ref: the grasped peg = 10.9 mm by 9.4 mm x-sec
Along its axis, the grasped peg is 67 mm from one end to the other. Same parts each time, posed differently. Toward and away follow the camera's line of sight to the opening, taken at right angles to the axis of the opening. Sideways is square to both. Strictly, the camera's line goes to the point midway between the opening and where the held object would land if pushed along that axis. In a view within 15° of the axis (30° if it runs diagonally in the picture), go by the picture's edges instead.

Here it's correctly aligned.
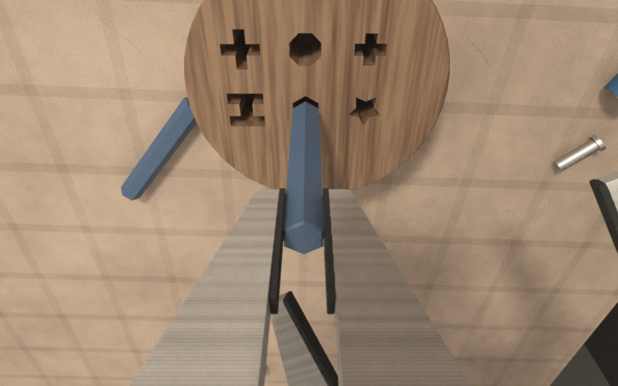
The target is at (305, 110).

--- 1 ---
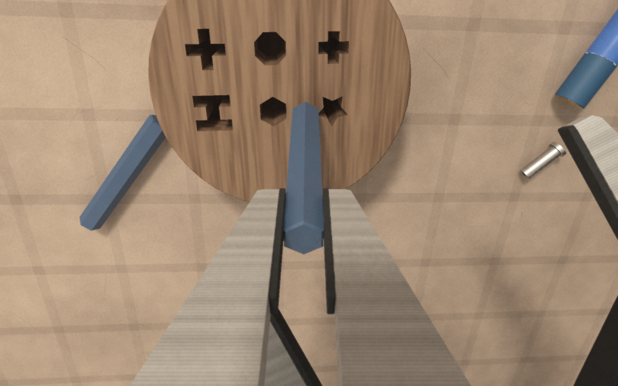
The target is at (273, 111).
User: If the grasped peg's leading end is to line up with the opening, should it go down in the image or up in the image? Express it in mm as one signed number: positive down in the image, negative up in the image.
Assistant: 0
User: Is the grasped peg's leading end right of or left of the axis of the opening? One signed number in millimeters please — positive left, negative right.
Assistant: -12
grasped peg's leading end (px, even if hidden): (305, 114)
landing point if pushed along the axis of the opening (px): (304, 112)
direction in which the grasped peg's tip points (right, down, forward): [0.00, -0.60, 0.80]

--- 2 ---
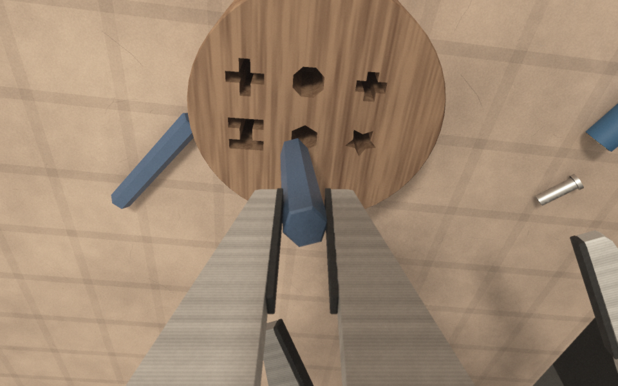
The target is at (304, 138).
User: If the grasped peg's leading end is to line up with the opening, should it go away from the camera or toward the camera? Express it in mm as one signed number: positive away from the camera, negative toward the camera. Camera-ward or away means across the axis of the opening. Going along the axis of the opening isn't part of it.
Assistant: -4
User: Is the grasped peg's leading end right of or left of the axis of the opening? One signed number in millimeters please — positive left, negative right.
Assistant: 4
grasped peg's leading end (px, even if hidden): (293, 151)
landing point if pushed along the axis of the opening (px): (294, 146)
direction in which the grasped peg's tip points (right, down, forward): [-0.08, -0.36, 0.93]

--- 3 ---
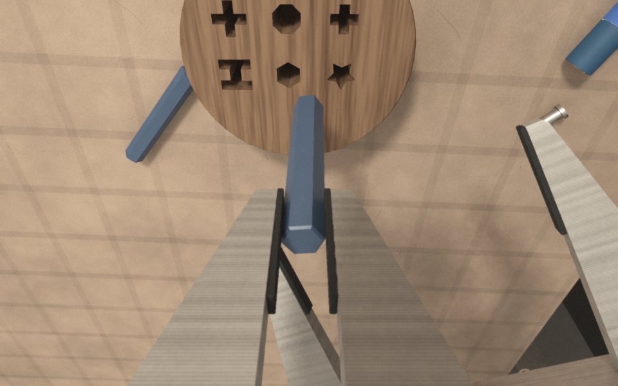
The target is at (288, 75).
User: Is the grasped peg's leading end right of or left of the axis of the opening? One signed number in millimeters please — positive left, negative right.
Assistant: -9
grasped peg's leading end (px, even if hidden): (308, 106)
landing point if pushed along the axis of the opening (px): (309, 75)
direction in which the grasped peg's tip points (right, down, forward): [0.02, -0.64, 0.76]

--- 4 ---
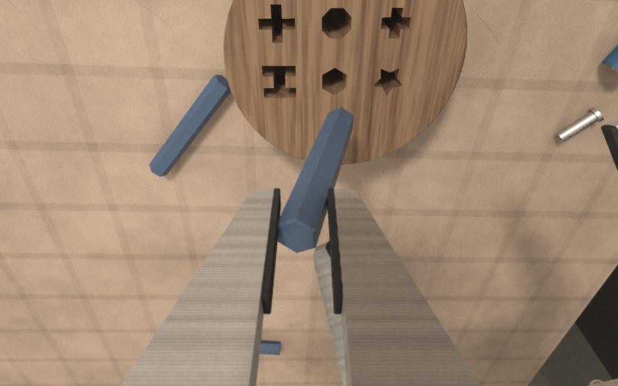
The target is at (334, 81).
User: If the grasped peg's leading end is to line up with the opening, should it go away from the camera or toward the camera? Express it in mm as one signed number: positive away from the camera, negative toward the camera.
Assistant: -6
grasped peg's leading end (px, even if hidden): (340, 120)
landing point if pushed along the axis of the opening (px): (335, 94)
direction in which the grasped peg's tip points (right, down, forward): [0.22, -0.56, 0.80]

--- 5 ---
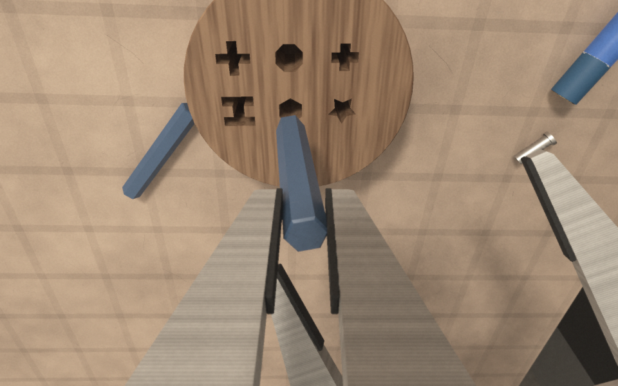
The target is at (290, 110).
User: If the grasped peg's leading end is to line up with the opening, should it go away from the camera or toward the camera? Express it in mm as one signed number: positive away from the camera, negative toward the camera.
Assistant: 4
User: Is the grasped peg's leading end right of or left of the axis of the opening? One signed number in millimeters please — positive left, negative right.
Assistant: 0
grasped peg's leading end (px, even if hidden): (290, 127)
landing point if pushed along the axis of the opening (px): (290, 103)
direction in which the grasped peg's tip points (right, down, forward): [-0.10, -0.52, 0.85]

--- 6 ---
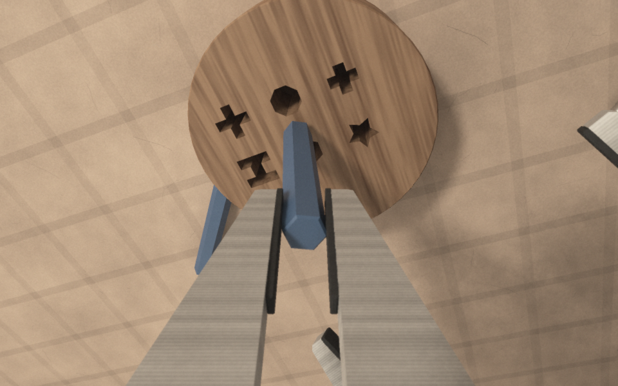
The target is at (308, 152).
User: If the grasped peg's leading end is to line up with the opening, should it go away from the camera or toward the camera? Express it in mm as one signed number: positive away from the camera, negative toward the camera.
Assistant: 9
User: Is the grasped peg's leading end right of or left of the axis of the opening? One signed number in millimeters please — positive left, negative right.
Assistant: 5
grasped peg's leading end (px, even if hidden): (297, 133)
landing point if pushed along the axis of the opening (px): (298, 130)
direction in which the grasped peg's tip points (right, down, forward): [-0.05, -0.48, 0.87]

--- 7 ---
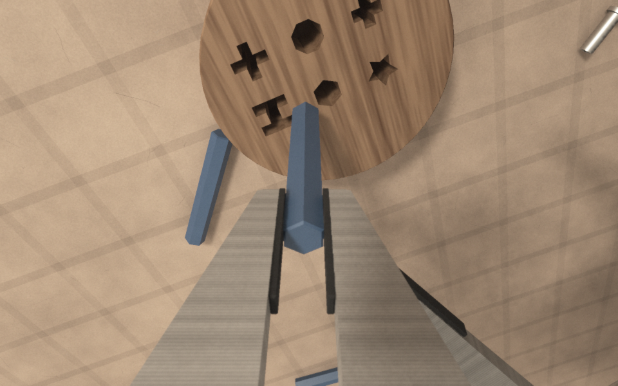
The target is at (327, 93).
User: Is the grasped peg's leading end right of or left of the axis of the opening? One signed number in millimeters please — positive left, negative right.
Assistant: 11
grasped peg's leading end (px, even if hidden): (305, 114)
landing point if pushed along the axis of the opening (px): (302, 105)
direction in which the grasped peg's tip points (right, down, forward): [0.00, -0.60, 0.80]
